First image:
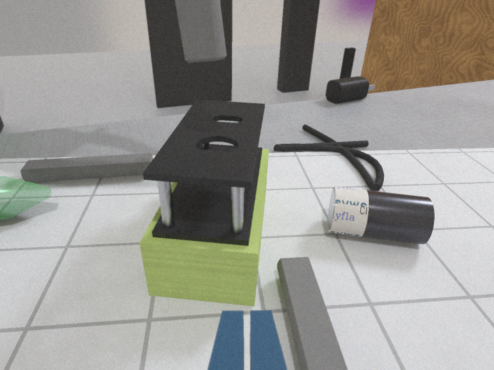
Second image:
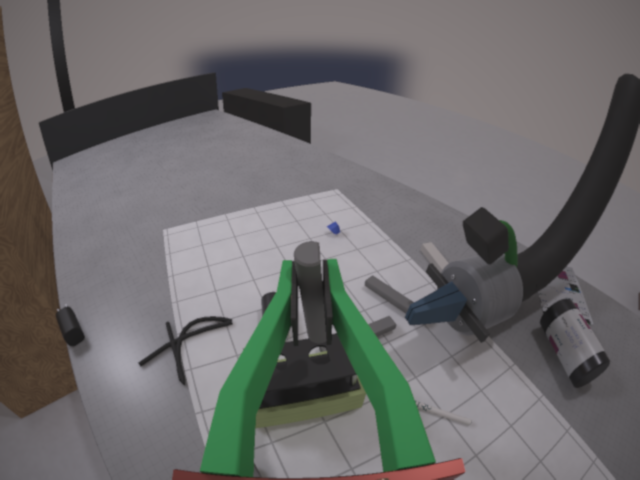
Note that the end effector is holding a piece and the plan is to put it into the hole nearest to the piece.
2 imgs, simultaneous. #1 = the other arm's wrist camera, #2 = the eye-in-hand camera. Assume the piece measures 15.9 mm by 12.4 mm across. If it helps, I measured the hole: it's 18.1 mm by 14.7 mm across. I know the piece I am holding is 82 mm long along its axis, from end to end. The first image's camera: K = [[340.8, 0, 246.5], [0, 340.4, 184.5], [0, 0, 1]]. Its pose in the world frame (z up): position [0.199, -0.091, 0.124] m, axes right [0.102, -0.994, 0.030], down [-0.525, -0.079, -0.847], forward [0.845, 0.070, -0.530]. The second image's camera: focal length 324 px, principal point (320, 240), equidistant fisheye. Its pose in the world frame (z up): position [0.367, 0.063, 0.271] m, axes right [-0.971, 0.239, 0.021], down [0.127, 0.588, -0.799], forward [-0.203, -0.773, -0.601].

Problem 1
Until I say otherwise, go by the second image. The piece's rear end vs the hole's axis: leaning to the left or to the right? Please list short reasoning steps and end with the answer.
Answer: Lower end at (319, 333)
50 mm back along its center line: (314, 291)
If it were straight, that would be at (320, 279)
The difference has a component of 5.9 px to the left
At about 1.83 px/mm, that's 5.9 / 1.83 = 3.2 mm
Its rear end leans asin(3.2 / 50) = 4° that way, so its lower end points to the right
=> Left
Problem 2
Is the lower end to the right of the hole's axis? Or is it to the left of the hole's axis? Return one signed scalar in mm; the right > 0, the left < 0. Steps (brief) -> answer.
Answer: Lower end at (319, 333), hole at (320, 354)
Gap along the axis ≈ 33.8 mm
Pushed straight in, it lands at (318, 359)
Its miss has a component of 2.3 px to the left
Scale that way ≈ 1.34 px/mm
Offset = 2.3 / 1.34 = 1.7 mm
=> -1.7
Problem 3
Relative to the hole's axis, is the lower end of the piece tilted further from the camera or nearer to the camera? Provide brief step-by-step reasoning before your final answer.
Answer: If it were straight, the piece would be seen about 37° from end-on
It's seen about 27° from end-on
Its rear end leans 37 - 27 = 10° nearer to the camera, so its lower end points further from the camera
=> Further
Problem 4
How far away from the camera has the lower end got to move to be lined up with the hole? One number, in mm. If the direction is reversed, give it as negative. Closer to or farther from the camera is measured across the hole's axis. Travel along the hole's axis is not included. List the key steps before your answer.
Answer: The second image: lower end at (319, 333), hole at (320, 354)
The first image: lower end at (206, 60), hole at (217, 144)
Let g be the gap along the axis, d the offset away from the second image's camera, and s the offset to the right in the second image
s ≈ -1.7 mm
In the second image it looks 14.3 mm out along the axis: 0.54 g + 0.84 d + 0.01 s = 14.3
In the first image it looks 32.1 mm out along the axis: 0.9 g - 0.19 d - 0.38 s = 32.1
Solving: g = 33.9 mm, d = -4.8 mm
=> 4.8
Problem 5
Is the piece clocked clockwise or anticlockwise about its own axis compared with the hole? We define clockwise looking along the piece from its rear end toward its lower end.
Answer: Clockwise
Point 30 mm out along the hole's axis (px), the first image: (215, 73)
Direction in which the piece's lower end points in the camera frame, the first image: [0.10, 0.90, 0.42]
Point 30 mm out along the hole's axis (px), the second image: (321, 331)
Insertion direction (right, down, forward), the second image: [-0.02, 0.80, 0.60]
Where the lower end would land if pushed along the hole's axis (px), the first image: (208, 141)
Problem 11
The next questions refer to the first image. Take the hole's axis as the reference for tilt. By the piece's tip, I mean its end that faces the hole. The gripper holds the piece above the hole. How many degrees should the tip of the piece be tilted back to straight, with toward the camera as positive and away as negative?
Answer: -8°
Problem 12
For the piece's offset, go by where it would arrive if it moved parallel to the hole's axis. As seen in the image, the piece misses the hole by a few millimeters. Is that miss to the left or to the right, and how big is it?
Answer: To the left, 3.5 mm
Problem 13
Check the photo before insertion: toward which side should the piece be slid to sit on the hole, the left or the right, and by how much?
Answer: The right, 3.5 mm
